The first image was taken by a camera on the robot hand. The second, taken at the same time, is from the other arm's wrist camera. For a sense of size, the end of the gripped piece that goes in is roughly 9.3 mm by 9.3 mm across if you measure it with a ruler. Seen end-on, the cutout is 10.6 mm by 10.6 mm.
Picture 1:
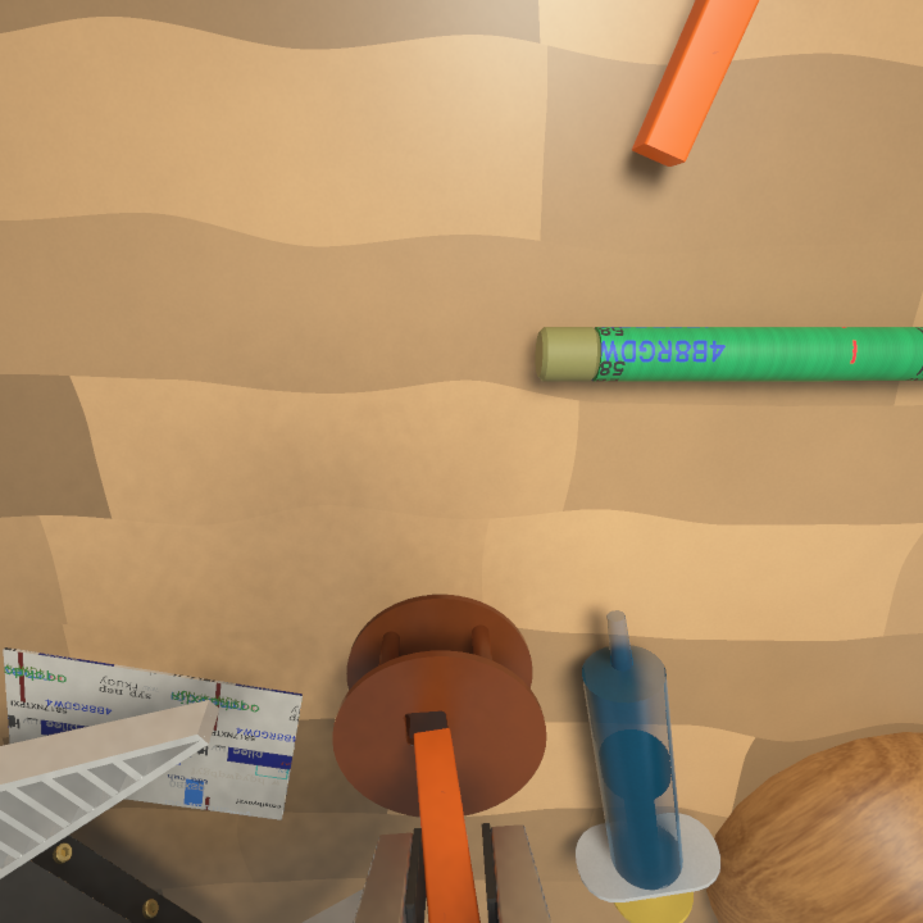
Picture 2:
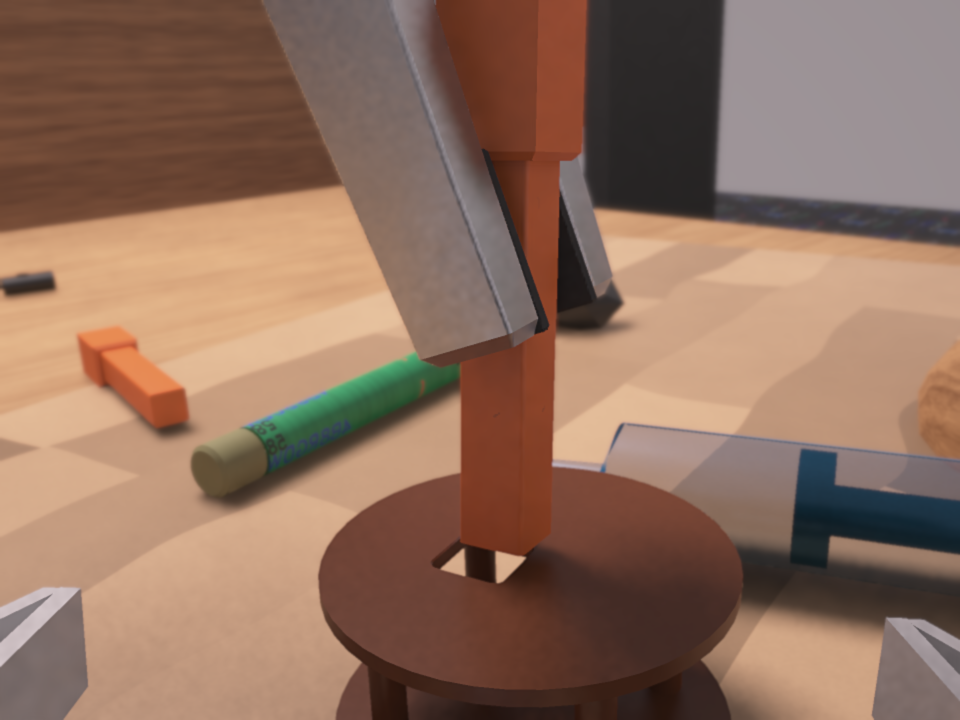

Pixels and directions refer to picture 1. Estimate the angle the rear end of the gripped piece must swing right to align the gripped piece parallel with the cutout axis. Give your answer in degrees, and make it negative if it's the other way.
-6
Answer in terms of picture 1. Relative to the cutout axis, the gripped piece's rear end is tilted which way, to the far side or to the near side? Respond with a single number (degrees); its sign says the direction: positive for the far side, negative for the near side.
-1
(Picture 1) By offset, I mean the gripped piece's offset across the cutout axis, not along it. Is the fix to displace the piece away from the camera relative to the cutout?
No
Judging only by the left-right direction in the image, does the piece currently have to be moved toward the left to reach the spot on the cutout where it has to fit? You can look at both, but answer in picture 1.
Yes
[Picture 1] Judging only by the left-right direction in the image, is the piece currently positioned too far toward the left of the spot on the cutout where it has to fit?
No
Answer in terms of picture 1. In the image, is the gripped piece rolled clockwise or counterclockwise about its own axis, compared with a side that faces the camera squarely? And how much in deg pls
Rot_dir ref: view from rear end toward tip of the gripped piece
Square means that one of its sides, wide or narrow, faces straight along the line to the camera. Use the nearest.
0°
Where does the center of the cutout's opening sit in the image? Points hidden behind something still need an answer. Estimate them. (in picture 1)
(426, 728)
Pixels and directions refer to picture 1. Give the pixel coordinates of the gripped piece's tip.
(433, 744)
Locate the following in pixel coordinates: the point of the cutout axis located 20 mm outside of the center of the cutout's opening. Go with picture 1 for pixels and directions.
(424, 798)
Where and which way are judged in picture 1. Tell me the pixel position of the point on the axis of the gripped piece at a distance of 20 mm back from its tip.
(441, 815)
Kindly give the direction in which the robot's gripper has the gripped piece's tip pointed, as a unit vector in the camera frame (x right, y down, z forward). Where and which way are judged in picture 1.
[-0.13, -0.35, 0.93]
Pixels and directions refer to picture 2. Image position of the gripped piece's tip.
(506, 536)
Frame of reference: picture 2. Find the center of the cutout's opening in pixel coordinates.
(482, 555)
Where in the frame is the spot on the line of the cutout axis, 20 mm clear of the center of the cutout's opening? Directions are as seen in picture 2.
(477, 415)
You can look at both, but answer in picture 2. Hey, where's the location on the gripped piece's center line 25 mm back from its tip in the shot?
(508, 351)
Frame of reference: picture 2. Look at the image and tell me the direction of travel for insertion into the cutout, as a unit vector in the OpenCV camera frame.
[0.03, 0.95, 0.32]
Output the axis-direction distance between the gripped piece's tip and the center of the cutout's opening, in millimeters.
2.7
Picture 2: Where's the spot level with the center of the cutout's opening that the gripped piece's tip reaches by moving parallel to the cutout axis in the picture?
(506, 554)
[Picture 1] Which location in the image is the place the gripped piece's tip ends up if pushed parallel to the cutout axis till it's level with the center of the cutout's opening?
(433, 736)
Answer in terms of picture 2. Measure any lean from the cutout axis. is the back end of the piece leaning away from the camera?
yes
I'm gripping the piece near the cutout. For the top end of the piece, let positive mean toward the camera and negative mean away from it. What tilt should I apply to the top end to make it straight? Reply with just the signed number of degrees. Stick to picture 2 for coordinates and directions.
6
